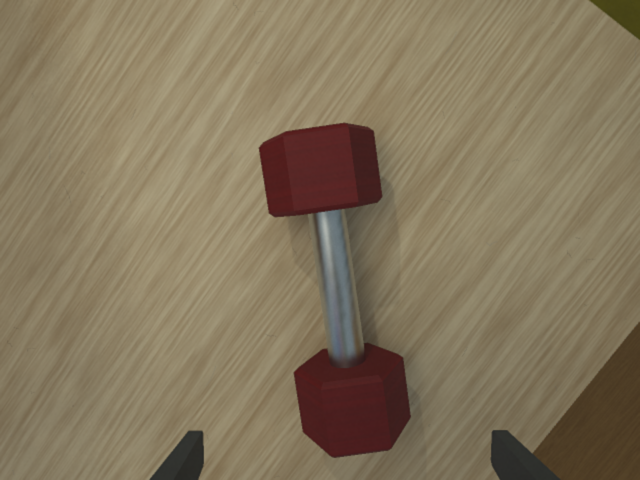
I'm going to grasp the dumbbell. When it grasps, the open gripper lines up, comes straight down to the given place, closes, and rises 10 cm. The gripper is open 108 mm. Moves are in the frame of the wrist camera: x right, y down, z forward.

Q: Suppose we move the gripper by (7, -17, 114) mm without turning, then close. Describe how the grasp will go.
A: It slips out of the fingers as they lift.
